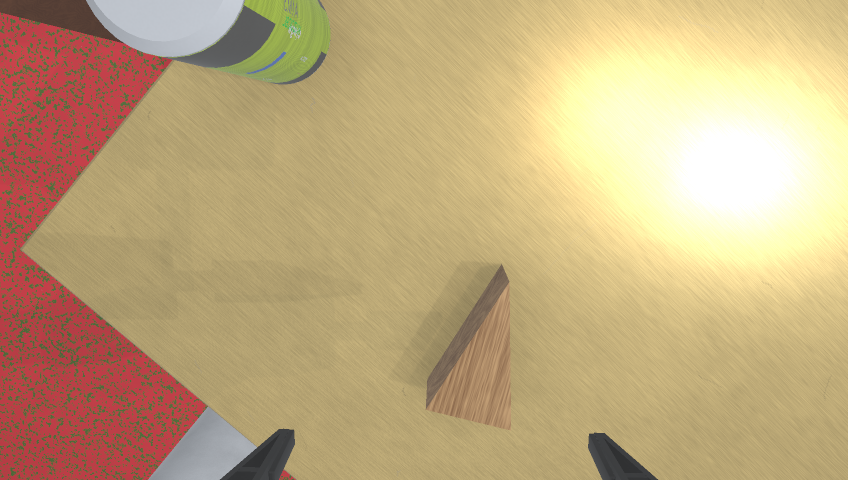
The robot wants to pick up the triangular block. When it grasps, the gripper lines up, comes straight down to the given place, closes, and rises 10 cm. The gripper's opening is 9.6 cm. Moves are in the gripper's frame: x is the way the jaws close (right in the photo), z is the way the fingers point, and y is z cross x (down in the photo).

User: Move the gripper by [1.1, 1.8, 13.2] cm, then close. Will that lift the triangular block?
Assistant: Yes.

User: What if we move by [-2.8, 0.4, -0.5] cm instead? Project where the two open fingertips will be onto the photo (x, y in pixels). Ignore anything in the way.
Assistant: [207, 455] and [504, 459]
